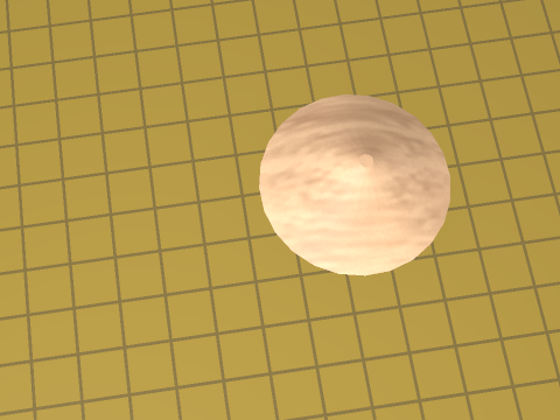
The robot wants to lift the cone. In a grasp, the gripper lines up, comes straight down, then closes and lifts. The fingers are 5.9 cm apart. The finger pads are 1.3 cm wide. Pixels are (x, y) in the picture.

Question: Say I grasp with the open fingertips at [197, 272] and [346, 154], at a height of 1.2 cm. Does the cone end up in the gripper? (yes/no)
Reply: no
